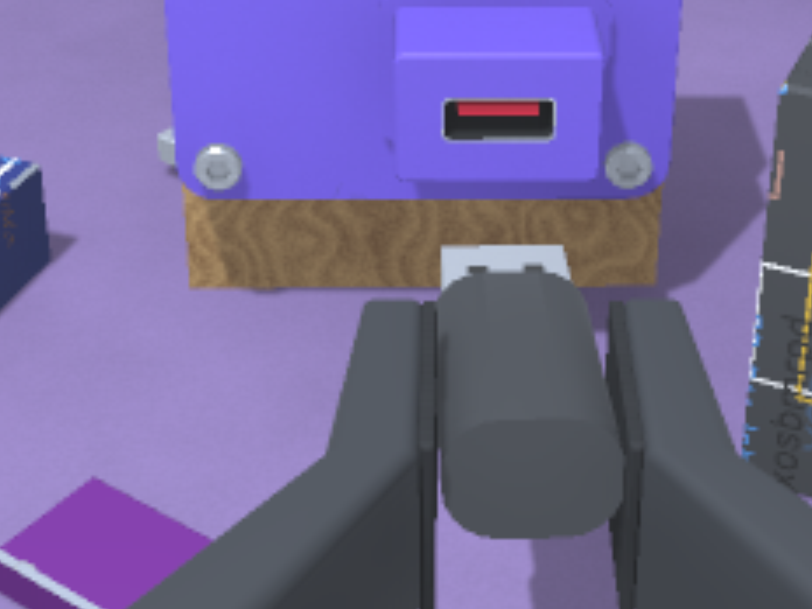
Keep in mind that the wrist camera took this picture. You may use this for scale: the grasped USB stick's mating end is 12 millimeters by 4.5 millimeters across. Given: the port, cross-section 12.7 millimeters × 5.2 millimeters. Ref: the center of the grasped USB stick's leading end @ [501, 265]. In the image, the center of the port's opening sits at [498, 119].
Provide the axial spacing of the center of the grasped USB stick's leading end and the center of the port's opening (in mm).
35.8

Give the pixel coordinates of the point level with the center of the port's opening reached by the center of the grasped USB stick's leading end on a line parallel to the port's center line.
[487, 94]

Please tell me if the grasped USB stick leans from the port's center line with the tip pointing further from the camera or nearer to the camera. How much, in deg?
9° further

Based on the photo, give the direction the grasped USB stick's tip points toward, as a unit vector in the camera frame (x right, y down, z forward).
[-0.04, -0.29, 0.96]

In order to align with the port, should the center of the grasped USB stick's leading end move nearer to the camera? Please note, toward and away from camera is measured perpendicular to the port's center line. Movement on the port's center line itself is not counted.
no

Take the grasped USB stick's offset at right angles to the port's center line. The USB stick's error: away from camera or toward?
Toward the camera.
